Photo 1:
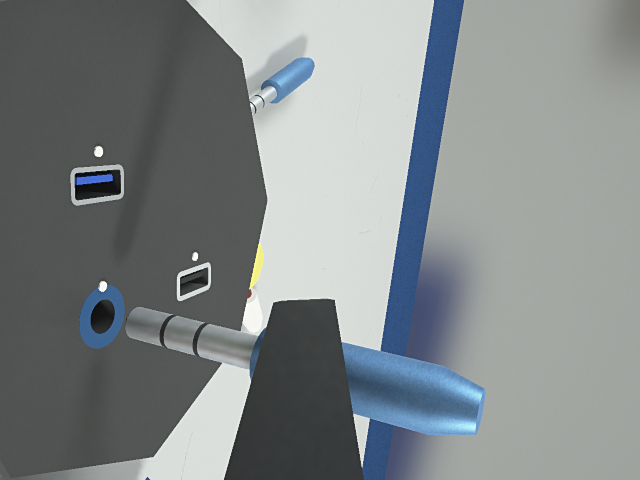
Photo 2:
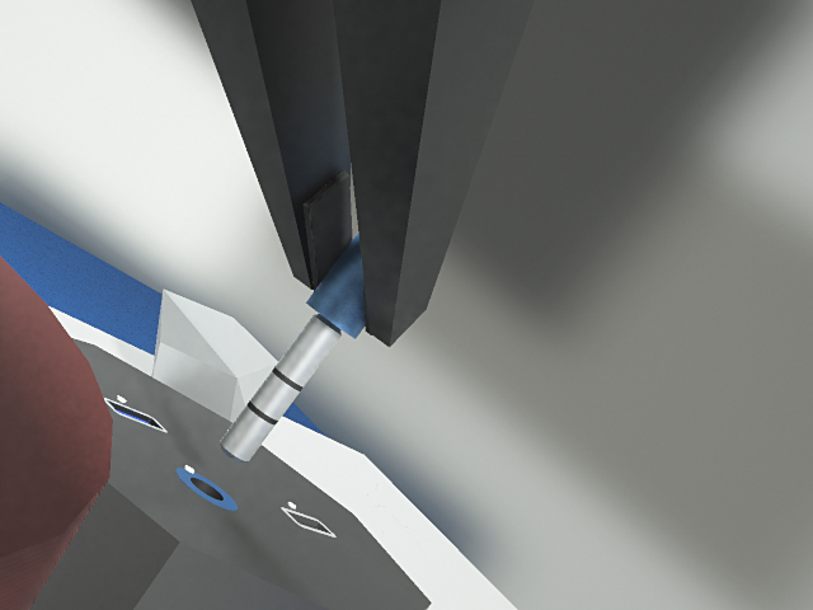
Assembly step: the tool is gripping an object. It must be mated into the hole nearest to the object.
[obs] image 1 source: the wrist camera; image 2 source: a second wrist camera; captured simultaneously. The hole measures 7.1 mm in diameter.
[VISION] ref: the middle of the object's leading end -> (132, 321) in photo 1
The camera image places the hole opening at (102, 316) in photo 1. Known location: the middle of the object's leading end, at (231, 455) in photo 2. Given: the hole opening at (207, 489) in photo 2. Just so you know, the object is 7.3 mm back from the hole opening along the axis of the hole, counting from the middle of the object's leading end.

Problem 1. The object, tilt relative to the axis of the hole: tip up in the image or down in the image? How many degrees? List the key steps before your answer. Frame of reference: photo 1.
Tip at (132, 321)
50 mm back along its center line: (368, 382)
If it were straight, that would be at (370, 367)
The difference has a component of 15.0 px down in the image
At about 6.02 px/mm, that's 15.0 / 6.02 = 2.5 mm
Its tail end leans asin(2.5 / 50) = 3° that way, so its tip points up in the image
Final answer: 3° up

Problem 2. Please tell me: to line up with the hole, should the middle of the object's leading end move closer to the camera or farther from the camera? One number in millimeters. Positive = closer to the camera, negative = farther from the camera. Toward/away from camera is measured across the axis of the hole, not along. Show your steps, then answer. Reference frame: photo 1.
Photo 1: tip at (132, 321), hole at (102, 316)
Photo 2: tip at (231, 455), hole at (207, 489)
Let g be the gap along the axis, d the offset away from photo 1's camera, and s the offset downward in photo 1
s ≈ -0.2 mm
In photo 1 it looks 5.7 mm out along the axis: 0.77 g + 0.64 d = 5.7
In photo 2 it looks 0.1 mm across the axis (right is positive): 0.91 d + 0.42 s = 0.1
Solving: g = 7.2 mm, d = 0.2 mm
Final answer: 0.2

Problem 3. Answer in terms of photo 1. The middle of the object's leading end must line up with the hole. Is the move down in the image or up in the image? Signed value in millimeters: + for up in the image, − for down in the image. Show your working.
Tip at (132, 321), hole at (102, 316)
Gap along the axis ≈ 7.3 mm
Pushed straight in, it lands at (103, 315)
Its miss has a component of 0.8 px up in the image
Scale that way ≈ 5.0 px/mm
Offset = 0.8 / 5.0 = 0.2 mm
Final answer: -0.2
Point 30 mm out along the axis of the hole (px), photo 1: (230, 341)
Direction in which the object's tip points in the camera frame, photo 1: [-0.91, -0.16, 0.38]
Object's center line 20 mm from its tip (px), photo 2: (297, 365)
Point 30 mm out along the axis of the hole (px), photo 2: (303, 350)
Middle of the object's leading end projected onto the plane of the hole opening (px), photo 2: (207, 489)

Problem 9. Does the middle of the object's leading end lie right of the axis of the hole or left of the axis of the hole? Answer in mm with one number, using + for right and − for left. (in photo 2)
0.1
